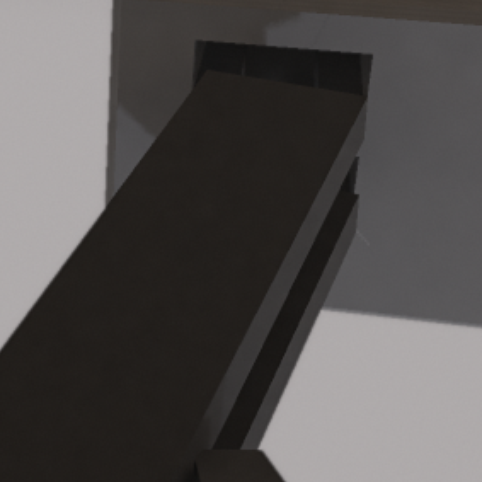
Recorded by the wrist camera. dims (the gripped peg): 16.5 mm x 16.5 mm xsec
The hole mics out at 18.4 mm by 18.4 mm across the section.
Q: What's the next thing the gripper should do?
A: Swing the gripped peg's tail end 15° to the right and 10° toward the viewer, pivoting on its leading end. Move the gripped peg 1.3 mm to the left. Then slide it straight in.
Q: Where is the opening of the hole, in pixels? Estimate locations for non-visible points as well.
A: (274,128)
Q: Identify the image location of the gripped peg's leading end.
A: (285,146)
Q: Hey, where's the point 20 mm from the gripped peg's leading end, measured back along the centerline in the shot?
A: (221,256)
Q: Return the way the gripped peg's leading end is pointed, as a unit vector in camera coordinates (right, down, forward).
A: [0.42, -0.53, 0.73]
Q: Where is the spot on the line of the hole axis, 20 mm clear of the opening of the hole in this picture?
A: (267,210)
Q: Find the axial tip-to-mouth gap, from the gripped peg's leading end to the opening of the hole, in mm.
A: 4.4
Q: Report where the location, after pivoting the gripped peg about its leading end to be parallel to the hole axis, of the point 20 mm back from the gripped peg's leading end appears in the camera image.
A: (279,234)
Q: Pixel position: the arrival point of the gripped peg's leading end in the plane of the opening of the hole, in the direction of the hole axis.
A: (286,130)
